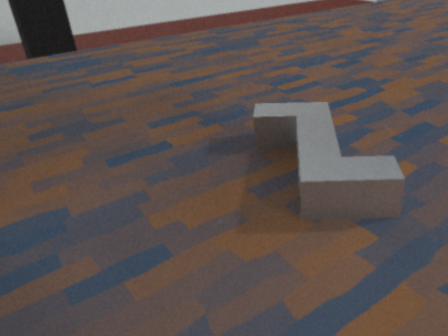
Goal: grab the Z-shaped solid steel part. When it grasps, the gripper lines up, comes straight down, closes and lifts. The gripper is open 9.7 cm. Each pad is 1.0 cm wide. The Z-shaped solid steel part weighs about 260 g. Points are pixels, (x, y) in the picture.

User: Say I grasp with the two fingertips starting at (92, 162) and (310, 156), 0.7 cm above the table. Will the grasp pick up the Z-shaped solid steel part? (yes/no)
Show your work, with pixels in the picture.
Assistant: Way in: a finger hits the Z-shaped solid steel part at (310, 131).
Answer: no
